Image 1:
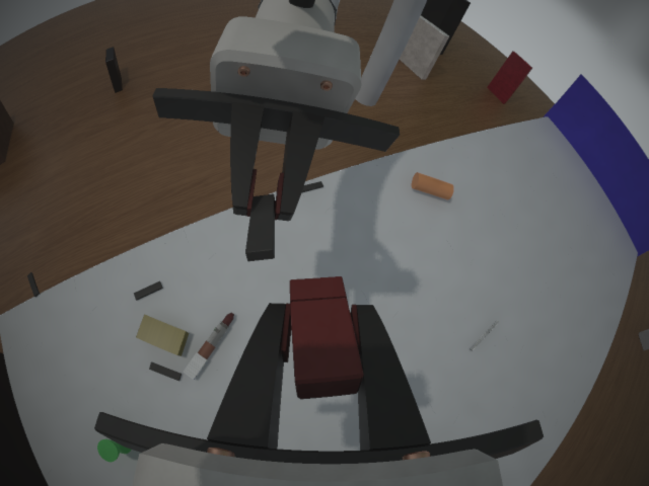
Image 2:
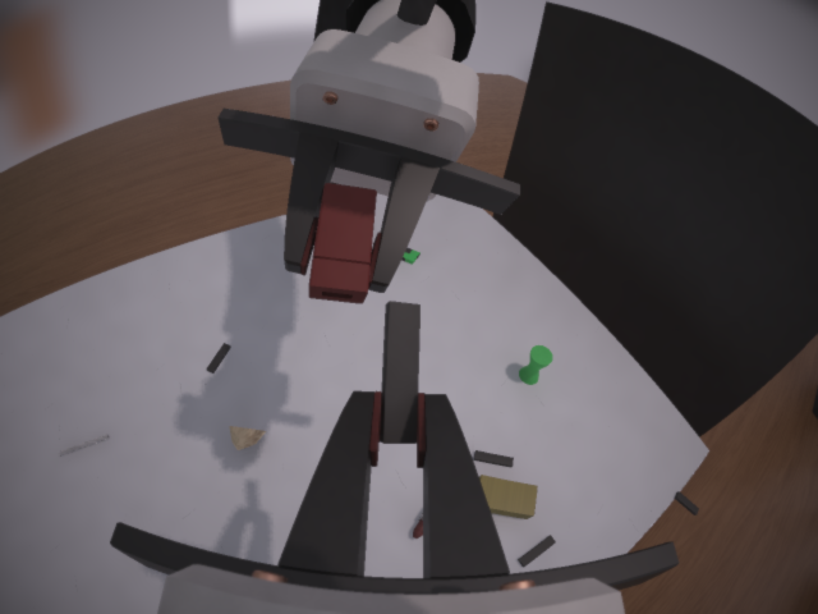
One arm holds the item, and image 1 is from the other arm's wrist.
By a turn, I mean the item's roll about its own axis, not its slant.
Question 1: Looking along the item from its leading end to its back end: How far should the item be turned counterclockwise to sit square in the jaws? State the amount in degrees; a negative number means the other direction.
-16
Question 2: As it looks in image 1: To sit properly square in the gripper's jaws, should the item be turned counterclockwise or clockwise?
Clockwise
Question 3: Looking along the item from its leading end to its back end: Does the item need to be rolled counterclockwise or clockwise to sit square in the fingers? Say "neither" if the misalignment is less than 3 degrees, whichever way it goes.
Clockwise
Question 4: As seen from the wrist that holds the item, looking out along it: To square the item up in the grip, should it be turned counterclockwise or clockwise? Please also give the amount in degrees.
Counterclockwise, 16 degrees
